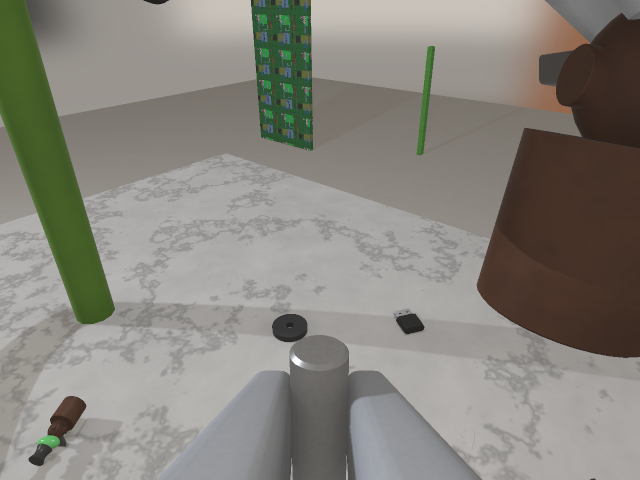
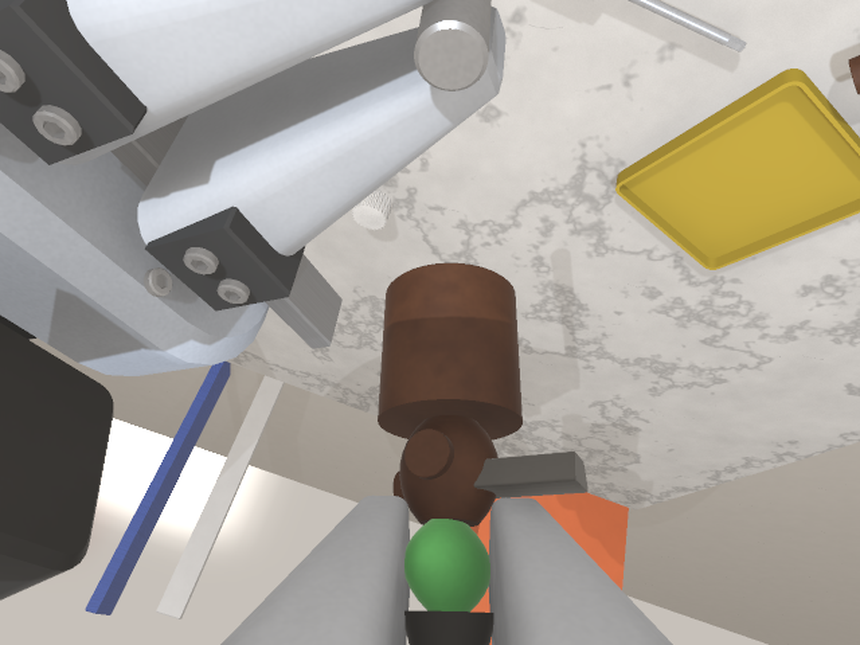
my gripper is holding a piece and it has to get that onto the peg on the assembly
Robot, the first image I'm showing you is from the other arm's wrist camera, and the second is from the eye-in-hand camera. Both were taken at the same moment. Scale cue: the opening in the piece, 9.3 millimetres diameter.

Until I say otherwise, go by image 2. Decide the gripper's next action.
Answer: Tilt the piece's rear end 4° left and 8° to the near side, pivoting on its leading end. Shift the piece 3 mm left and 30 mm to the near side. Then guide it straight on.
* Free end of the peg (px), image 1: (319, 348)
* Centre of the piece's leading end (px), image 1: (559, 310)
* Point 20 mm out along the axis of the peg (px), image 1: (319, 219)
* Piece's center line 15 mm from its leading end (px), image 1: (607, 185)
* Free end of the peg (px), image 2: (450, 60)
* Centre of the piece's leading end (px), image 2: (450, 297)
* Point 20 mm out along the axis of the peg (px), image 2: (437, 171)
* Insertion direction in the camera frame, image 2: [0.09, -0.80, 0.59]
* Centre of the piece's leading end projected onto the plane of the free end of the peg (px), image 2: (455, 237)
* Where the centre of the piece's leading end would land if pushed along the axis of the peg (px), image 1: (542, 396)

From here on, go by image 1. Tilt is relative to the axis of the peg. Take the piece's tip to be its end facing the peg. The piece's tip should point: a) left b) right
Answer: b

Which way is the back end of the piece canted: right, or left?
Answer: It's canted right.
